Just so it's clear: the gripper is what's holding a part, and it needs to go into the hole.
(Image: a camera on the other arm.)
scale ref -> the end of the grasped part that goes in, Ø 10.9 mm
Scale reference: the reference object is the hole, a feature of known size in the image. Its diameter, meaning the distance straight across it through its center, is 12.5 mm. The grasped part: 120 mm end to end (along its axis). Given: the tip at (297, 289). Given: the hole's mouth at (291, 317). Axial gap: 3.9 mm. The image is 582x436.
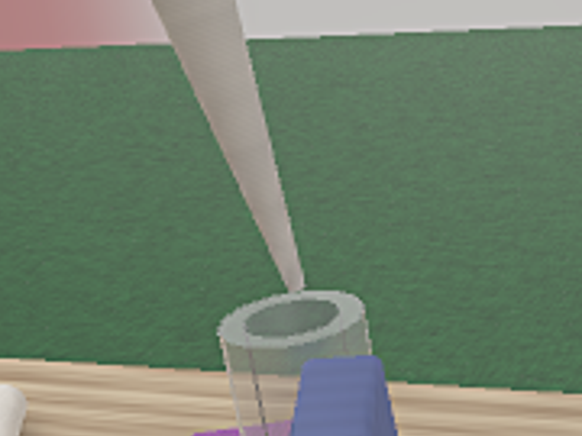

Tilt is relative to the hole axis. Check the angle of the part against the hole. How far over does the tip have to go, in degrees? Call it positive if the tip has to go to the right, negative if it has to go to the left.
-8.8°

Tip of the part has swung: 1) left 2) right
2

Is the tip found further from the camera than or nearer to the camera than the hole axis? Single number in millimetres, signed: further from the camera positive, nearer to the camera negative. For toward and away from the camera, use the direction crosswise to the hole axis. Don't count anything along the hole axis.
-0.6

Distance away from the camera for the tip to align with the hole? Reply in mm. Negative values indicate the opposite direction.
0.6

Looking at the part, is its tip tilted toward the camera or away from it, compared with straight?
toward
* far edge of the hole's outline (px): (288, 301)
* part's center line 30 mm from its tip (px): (215, 59)
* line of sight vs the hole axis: 69.1°
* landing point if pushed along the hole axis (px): (302, 317)
